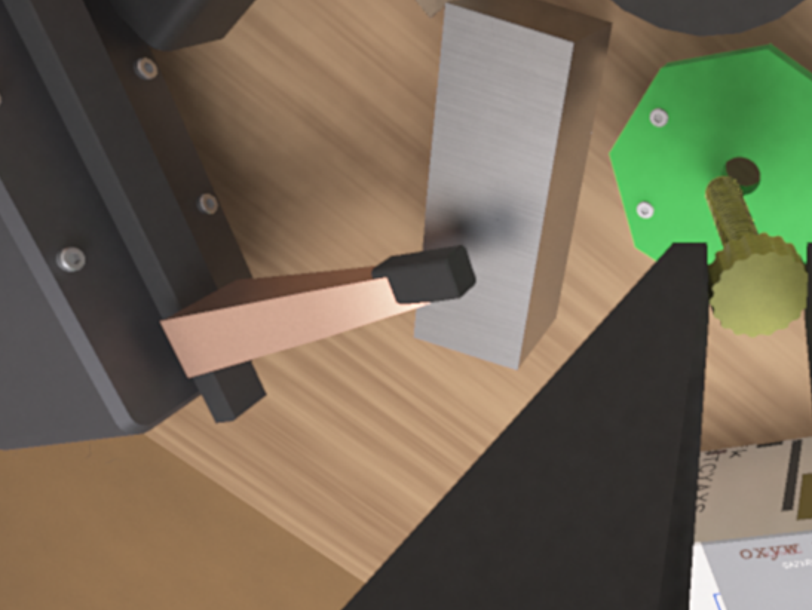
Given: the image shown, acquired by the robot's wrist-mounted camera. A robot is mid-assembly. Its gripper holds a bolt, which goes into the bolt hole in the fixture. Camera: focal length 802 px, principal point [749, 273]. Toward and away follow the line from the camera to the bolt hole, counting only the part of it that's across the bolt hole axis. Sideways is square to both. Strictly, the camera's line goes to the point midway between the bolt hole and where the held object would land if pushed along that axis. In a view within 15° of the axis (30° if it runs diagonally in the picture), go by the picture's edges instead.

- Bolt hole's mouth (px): [740, 176]
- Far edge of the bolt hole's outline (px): [732, 193]
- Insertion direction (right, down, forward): [0.14, -0.43, 0.89]
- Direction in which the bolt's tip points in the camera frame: [-0.21, -0.56, 0.80]
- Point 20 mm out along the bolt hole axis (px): [725, 207]
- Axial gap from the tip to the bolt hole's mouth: 5.7 mm
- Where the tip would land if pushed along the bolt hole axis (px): [726, 182]
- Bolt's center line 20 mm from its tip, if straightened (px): [704, 224]
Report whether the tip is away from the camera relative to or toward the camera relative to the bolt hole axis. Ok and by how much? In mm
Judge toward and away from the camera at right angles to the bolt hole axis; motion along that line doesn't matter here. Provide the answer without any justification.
Away, 2.9 mm
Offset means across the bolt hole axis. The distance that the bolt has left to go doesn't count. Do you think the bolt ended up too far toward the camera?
No
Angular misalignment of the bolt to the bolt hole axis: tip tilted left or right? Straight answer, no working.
Left
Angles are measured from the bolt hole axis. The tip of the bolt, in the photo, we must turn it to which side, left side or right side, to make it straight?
right
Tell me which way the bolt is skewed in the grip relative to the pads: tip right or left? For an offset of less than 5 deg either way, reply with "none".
Left
